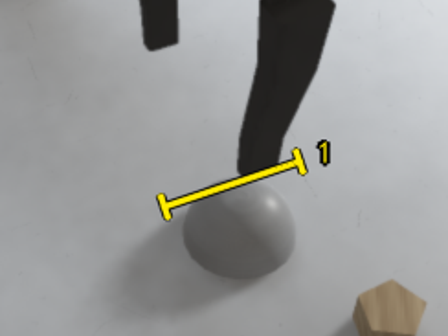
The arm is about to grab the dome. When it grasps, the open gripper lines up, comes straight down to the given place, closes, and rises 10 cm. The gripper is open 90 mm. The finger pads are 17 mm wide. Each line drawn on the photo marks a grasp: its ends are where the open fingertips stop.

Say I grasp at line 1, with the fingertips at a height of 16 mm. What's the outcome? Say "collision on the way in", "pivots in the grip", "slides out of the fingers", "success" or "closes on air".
slides out of the fingers
